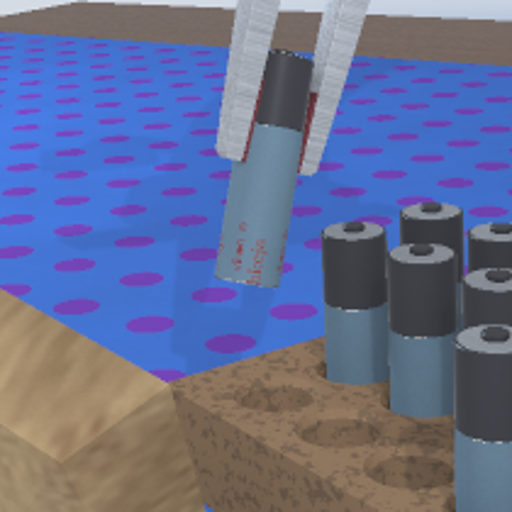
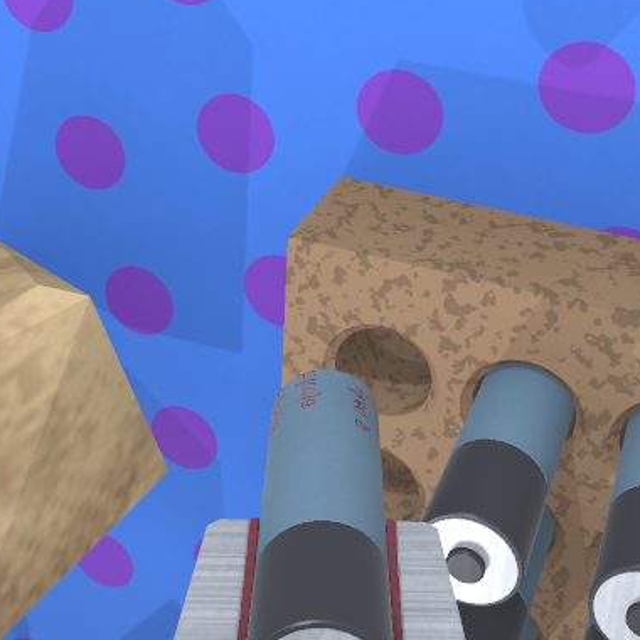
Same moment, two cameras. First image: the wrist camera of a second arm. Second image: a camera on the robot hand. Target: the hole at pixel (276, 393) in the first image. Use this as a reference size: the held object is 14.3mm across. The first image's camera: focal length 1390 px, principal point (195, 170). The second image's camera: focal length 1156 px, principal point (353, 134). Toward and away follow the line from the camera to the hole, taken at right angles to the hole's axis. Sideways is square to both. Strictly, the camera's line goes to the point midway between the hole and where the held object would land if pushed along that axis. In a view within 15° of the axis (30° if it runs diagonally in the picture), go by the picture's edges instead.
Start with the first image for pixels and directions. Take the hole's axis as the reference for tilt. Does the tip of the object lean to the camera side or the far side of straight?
It leans to the camera side, by 17.9°.

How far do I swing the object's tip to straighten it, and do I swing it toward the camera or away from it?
17.9°, away from the camera

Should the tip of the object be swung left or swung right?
It should be swung right.

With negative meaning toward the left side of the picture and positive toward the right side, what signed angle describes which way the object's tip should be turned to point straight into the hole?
+11.9°

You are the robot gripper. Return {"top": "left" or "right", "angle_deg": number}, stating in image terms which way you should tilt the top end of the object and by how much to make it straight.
{"top": "left", "angle_deg": 11.9}

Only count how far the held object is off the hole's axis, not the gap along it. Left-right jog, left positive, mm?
-5.3 mm

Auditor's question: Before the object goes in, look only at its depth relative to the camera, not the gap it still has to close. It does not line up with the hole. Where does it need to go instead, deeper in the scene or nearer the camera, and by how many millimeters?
Nearer the camera, 6.8 mm

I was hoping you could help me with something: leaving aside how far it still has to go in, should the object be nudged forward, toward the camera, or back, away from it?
forward

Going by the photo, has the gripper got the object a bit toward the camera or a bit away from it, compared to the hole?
A bit away from the camera, 6.8 mm.
